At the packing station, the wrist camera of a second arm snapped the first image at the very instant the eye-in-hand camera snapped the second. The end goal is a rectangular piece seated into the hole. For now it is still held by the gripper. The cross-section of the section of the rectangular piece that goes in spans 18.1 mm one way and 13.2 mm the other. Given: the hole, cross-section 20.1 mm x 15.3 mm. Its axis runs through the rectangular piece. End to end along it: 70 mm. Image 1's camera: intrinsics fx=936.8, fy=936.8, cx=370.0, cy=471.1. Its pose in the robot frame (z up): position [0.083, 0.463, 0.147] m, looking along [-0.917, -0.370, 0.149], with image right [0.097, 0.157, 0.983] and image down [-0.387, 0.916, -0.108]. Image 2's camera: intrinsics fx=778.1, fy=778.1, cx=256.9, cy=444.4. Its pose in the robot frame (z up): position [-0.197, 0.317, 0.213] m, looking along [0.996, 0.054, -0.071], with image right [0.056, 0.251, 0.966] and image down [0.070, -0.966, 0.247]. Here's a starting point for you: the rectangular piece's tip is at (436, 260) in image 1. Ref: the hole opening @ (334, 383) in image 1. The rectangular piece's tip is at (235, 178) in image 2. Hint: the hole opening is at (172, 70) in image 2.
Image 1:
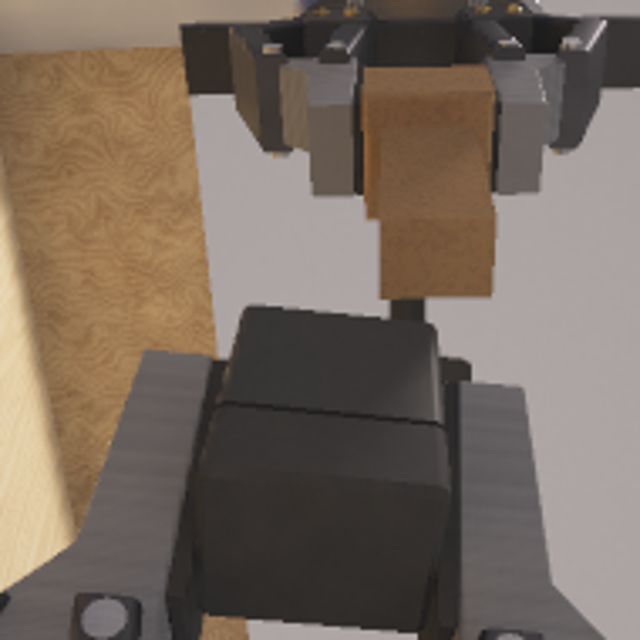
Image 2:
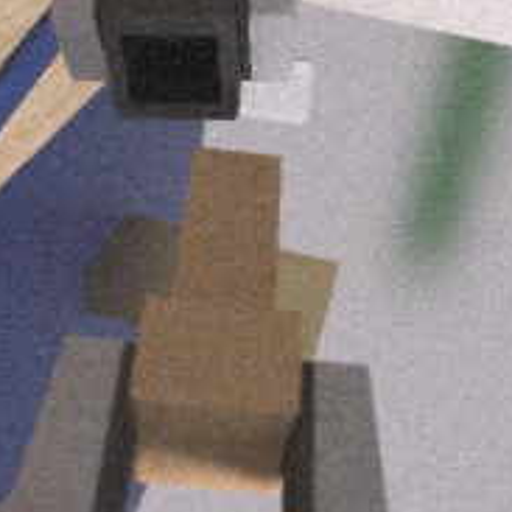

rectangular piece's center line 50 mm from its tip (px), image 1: (427, 157)
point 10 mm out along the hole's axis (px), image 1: (337, 350)
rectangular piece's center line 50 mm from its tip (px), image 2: (218, 357)
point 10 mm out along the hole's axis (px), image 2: (167, 97)
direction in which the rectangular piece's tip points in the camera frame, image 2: [0.04, -0.82, 0.57]
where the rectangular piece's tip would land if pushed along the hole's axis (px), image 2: (240, 124)
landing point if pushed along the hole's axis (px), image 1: (442, 316)

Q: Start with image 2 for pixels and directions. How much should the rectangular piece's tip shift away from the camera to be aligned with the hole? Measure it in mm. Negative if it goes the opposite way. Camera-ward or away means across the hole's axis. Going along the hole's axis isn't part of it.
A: -10

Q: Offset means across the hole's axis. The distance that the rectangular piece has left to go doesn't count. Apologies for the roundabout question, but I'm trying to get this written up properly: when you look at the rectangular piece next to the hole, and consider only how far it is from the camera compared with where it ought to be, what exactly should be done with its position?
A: Move it closer to the camera

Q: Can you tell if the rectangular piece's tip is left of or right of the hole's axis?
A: right

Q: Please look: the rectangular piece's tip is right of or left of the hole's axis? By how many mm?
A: right, 16 mm

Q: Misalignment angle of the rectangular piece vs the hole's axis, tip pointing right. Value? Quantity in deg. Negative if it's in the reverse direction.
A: 0

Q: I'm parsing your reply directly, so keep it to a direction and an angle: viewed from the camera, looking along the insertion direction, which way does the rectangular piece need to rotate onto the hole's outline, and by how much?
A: counterclockwise 7°
